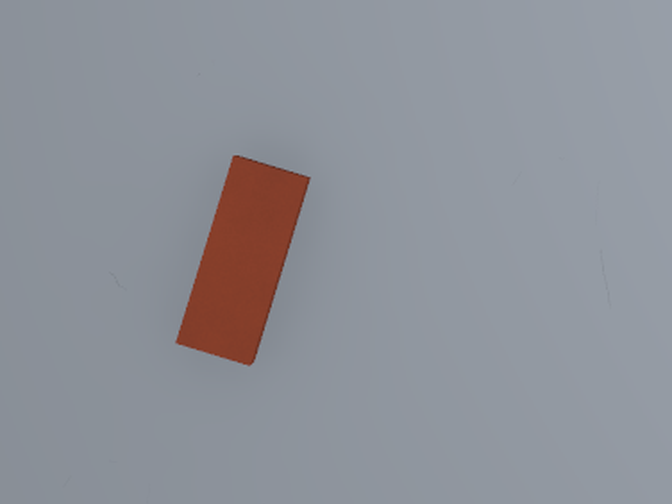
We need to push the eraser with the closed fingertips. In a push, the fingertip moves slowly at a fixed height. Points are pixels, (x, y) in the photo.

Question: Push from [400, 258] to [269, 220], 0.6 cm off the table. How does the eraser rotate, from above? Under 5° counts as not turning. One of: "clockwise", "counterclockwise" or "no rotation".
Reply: counterclockwise
